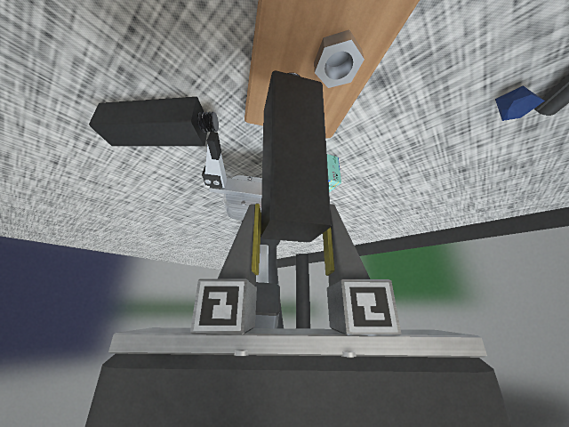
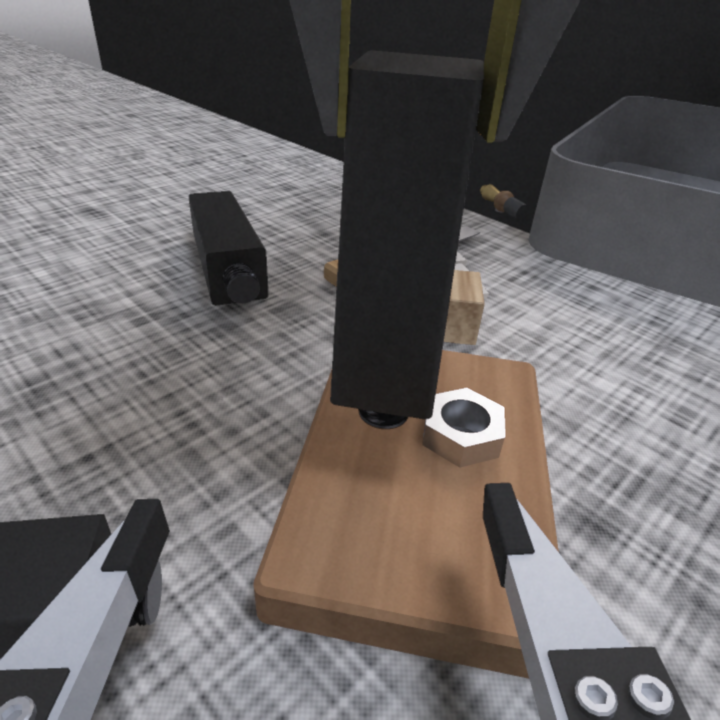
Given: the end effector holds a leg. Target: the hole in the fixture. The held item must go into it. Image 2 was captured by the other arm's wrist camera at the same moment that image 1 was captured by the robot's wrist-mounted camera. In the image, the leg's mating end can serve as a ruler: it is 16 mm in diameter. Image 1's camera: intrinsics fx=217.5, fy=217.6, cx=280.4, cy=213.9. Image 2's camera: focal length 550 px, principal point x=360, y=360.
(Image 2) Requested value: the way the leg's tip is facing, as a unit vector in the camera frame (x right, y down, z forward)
[-0.05, 0.80, 0.60]
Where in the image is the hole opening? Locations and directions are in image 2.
x=465, y=415
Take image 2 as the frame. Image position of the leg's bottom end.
x=383, y=412
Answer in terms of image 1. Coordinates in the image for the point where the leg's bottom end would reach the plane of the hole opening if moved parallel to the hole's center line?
x=290, y=76
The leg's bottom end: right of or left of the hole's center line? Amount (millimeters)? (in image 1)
29 mm left
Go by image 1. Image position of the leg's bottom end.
x=290, y=84
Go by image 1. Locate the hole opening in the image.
x=338, y=66
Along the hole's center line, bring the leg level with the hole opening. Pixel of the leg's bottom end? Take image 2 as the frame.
x=381, y=430
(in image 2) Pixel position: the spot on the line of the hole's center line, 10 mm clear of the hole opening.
x=471, y=392
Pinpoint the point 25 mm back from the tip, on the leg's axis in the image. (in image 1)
x=291, y=114
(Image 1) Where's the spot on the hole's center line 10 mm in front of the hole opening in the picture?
x=340, y=77
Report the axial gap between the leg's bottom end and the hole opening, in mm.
7
